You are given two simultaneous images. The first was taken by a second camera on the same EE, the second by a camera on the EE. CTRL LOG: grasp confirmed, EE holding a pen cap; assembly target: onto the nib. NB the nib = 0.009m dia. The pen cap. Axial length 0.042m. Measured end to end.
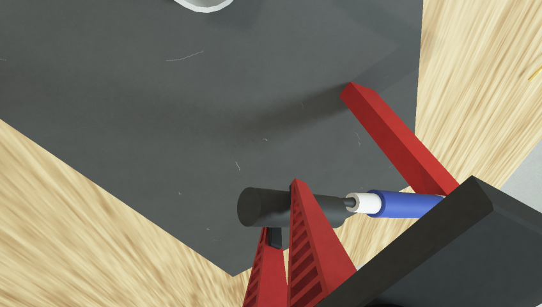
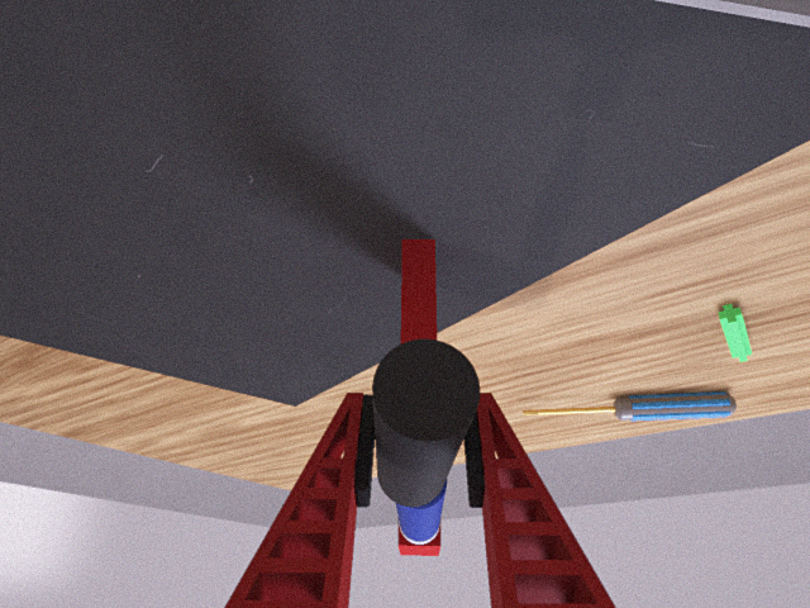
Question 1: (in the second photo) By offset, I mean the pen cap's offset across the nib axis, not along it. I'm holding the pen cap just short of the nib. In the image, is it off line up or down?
down
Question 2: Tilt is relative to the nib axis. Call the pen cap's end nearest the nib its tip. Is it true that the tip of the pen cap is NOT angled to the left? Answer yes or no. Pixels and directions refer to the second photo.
no
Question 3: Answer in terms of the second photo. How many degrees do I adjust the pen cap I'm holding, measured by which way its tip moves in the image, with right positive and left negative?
3°
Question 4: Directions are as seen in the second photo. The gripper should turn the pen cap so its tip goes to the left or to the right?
So the tip goes to the right.
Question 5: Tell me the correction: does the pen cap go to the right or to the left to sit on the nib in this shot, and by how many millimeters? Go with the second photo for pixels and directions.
To the right, 1.4 millimeters
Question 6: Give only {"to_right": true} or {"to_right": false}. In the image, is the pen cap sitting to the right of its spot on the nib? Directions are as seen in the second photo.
{"to_right": false}
